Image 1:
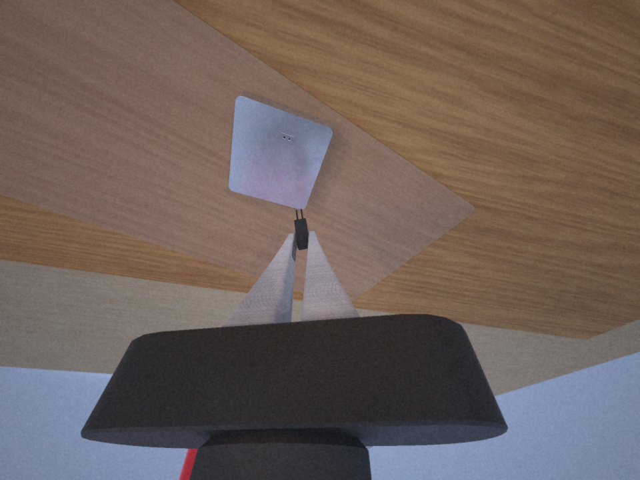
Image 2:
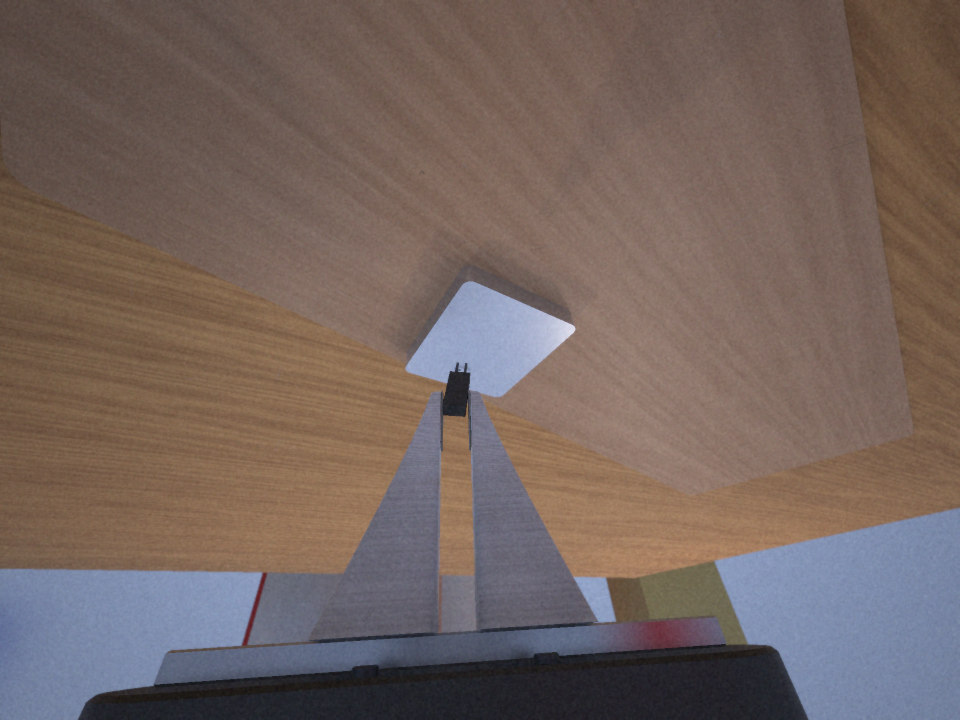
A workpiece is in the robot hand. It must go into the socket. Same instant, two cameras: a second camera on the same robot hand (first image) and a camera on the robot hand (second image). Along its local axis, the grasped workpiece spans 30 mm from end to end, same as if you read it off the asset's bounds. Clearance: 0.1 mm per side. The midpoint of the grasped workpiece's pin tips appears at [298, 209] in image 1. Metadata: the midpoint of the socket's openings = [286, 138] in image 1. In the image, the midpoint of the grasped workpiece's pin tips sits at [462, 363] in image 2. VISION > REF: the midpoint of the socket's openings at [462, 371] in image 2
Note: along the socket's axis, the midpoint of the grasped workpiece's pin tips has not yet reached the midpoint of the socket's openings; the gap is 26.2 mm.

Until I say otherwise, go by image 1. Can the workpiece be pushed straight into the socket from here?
Not yet. Swing the workpiece's tail end 13 degrees left and 15 degrees closer to the camera, pivoting on its tip. Roll it 28 degrees clockwise, as seen from its tail end. Shift the workpiece 16.0 mm left and 36.9 mm closer to the camera. Then slide it straight in.
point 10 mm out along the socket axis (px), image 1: [285, 144]
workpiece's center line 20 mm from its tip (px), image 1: [302, 234]
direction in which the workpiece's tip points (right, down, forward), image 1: [-0.16, -0.88, 0.45]
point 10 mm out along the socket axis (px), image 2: [462, 386]
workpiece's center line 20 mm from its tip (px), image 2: [457, 393]
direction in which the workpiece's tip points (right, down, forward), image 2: [0.04, -0.53, 0.85]
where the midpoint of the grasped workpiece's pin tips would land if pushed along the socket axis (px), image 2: [461, 318]
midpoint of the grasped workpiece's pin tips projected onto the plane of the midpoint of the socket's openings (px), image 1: [301, 189]

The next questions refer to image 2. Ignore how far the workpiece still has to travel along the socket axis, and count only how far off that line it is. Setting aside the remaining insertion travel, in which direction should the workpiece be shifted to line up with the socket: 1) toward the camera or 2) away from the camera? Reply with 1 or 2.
2

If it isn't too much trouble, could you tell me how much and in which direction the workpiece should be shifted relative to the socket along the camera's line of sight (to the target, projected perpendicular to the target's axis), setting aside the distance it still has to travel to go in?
40.2 mm away from the camera

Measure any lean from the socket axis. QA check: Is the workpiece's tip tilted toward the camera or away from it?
The tip is tilted 19° away from the camera.

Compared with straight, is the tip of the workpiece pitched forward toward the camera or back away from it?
The tip is pitched back away from the camera.
